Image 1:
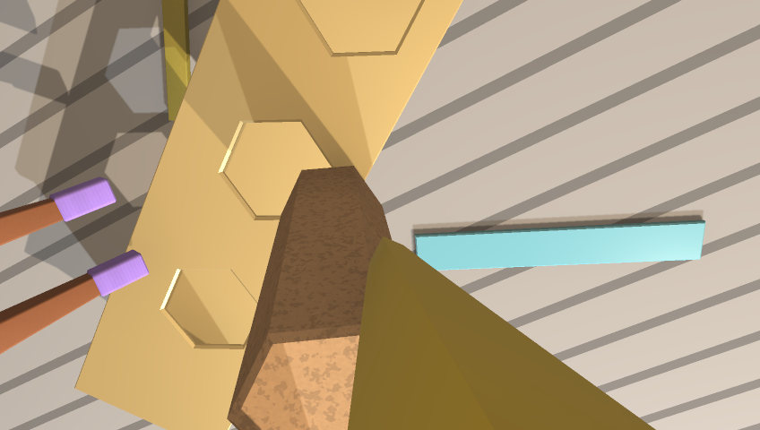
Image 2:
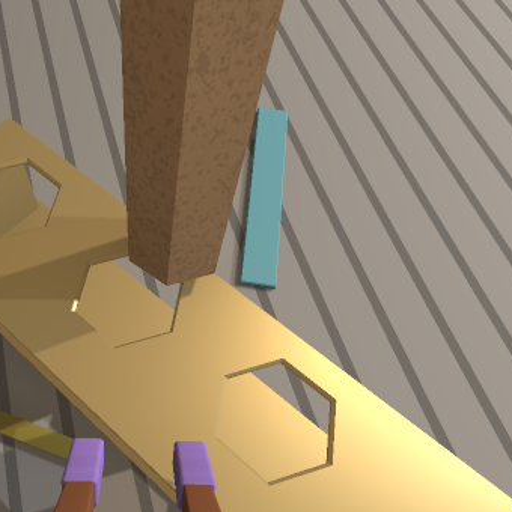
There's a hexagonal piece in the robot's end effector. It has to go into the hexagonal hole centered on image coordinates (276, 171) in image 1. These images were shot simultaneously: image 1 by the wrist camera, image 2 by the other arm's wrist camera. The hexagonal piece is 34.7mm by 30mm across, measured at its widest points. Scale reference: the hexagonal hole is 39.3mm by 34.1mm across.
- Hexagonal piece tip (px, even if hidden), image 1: [331, 209]
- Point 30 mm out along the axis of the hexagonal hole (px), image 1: [250, 202]
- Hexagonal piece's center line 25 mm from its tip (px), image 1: [332, 235]
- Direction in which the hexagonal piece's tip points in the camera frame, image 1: [-0.08, -0.33, 0.94]
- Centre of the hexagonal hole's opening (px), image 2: [128, 295]
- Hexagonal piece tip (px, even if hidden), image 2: [174, 251]
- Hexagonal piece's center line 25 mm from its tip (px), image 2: [181, 189]
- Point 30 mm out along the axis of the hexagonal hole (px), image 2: [125, 241]
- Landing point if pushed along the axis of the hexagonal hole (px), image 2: [173, 257]
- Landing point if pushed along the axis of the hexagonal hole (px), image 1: [333, 205]
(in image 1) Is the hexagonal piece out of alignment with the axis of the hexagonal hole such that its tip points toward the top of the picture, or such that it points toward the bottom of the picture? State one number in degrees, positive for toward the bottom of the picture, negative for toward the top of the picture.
3
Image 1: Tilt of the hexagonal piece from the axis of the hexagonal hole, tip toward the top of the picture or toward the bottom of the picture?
Down
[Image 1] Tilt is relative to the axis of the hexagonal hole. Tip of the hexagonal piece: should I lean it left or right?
Right.
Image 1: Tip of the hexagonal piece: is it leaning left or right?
Left.
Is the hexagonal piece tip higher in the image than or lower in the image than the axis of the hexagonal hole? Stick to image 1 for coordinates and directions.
Lower
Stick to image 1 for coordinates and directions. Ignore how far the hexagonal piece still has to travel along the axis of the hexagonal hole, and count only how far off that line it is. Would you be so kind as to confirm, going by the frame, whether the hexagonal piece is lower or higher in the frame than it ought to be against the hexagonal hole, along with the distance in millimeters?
Lower, 11.8 mm
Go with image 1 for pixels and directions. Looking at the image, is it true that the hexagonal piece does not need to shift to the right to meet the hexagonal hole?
Yes
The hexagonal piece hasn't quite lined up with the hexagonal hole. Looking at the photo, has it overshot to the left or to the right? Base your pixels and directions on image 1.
It has overshot to the right.
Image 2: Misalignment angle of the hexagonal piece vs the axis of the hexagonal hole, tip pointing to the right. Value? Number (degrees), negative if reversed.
1
